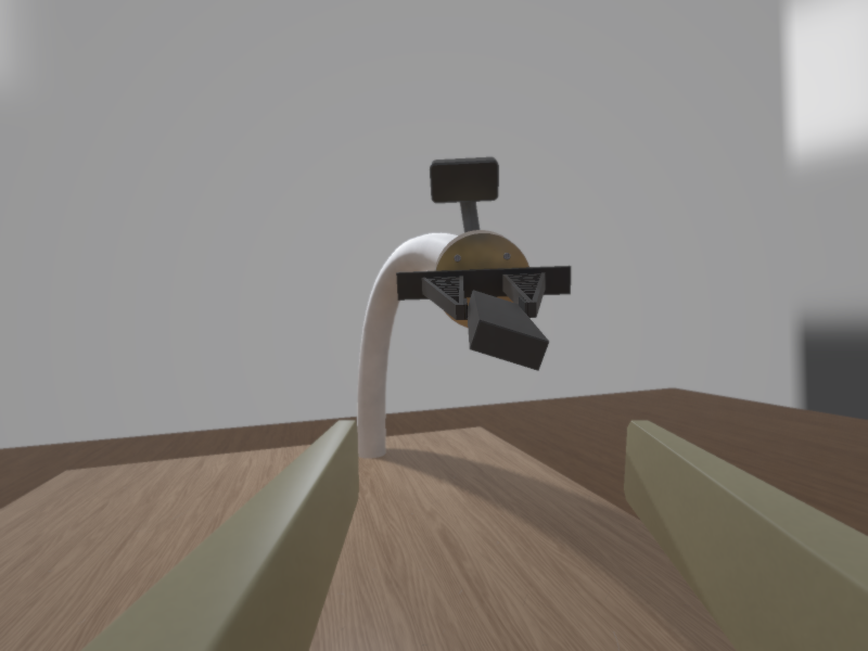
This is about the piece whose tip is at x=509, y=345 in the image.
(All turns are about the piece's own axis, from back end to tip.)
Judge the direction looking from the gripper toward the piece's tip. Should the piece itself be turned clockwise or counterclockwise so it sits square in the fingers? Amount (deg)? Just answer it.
clockwise, 19.5°
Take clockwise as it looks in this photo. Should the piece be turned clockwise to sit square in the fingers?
no
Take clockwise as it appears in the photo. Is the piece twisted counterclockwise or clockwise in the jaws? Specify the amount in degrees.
clockwise, 19.5°
